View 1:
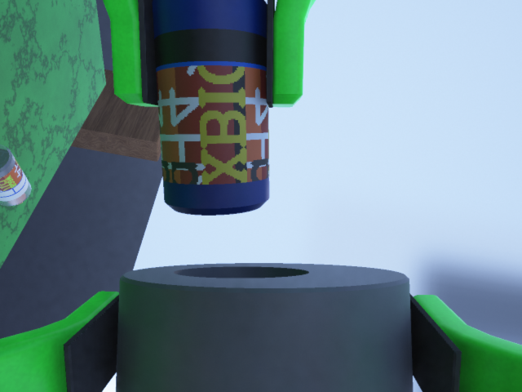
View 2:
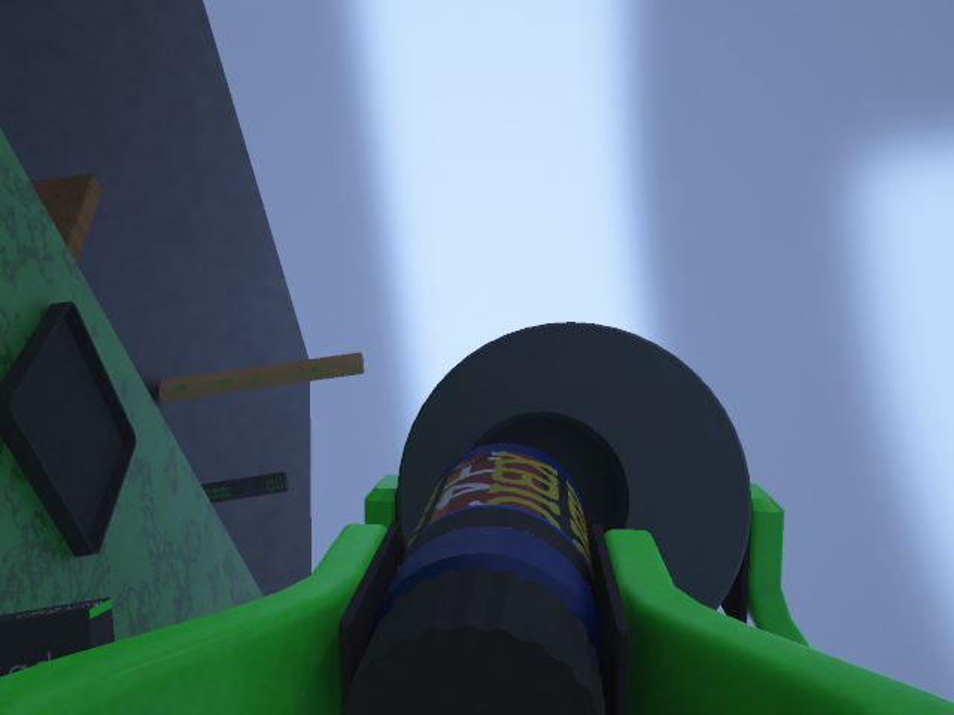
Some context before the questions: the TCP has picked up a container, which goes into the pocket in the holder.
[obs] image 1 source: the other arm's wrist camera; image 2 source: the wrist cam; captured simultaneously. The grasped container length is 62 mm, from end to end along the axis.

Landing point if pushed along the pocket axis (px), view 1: [216, 271]
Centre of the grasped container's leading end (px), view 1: [217, 205]
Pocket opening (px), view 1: [241, 271]
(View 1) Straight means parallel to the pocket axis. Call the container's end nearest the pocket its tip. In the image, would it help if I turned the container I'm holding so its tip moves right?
No
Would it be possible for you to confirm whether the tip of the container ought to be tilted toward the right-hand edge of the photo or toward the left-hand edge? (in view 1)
It ought to be tilted toward the left-hand edge.
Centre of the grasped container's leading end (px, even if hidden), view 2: [506, 513]
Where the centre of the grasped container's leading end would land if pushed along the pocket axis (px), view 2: [510, 506]
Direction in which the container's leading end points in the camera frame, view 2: [0.09, -0.15, 0.98]
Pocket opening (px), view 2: [541, 498]
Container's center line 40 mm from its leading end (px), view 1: [212, 43]
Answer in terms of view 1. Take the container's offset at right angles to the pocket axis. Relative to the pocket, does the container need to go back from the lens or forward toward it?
Back from the lens, 1.1 mm.
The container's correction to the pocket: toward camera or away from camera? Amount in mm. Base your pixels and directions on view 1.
Away from camera, 1.1 mm.
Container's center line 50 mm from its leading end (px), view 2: [482, 677]
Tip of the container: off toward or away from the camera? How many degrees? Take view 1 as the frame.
Away, 16°
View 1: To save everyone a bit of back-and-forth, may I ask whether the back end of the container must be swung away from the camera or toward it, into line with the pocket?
Away
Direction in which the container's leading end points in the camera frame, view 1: [0.01, 0.98, 0.18]
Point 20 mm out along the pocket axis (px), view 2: [542, 504]
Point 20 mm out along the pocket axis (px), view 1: [242, 194]
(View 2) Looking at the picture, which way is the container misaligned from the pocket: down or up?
Down
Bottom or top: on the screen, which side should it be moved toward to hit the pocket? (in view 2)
top
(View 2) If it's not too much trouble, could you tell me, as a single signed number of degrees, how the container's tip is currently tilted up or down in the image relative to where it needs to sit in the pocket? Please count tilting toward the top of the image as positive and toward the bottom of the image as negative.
+16°
